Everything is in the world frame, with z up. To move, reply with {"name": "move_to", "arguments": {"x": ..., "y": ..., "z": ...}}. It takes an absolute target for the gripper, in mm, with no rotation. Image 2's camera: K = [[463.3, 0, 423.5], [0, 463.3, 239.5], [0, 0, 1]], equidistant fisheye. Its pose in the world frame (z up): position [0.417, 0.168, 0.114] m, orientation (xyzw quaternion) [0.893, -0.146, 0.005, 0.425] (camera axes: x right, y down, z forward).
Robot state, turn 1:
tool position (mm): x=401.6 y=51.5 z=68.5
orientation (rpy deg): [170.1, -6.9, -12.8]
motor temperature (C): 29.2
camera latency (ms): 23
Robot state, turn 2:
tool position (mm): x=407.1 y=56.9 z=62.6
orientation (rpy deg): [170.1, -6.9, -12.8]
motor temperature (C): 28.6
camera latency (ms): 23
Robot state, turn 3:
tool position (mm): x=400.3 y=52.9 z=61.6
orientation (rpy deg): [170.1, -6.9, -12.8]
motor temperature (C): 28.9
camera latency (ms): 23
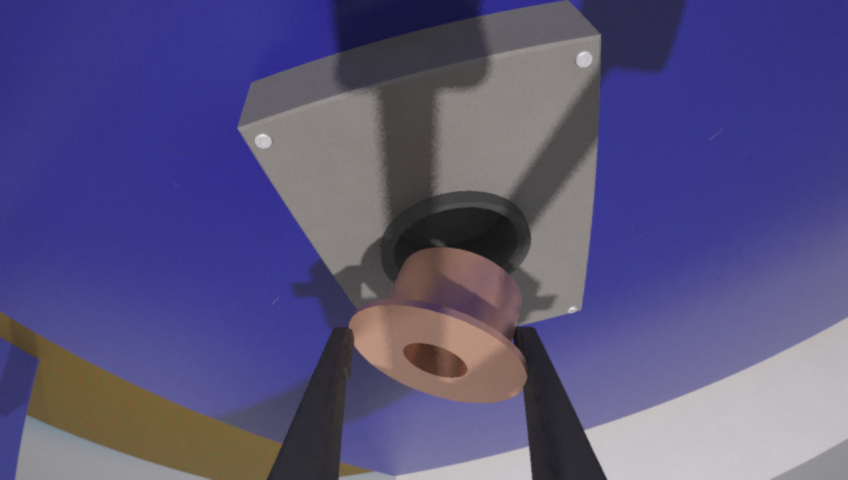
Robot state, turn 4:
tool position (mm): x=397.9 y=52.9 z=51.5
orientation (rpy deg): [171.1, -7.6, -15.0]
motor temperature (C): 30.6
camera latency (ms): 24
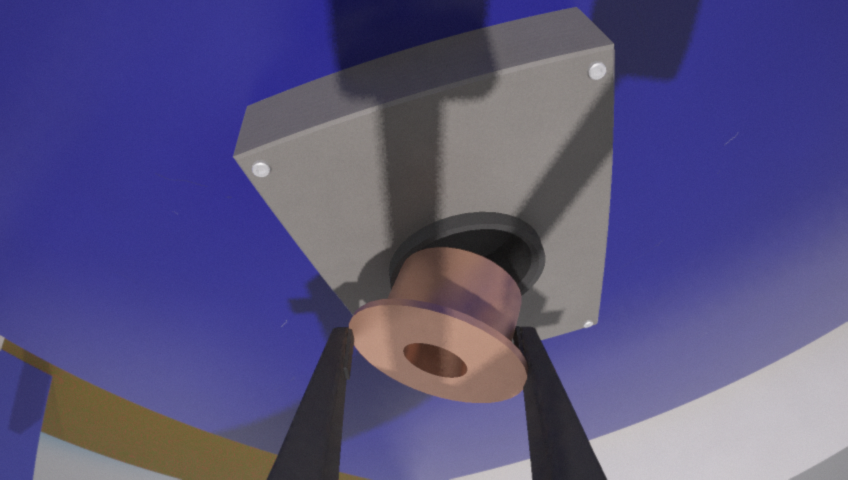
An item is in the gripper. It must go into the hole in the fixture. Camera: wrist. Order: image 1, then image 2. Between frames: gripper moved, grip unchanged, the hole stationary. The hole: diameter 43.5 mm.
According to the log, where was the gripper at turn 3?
x=400.3 y=52.9 z=61.6
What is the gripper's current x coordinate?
397.9
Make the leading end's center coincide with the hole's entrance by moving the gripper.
{"name": "move_to", "arguments": {"x": 401.2, "y": 45.7, "z": 42.9}}
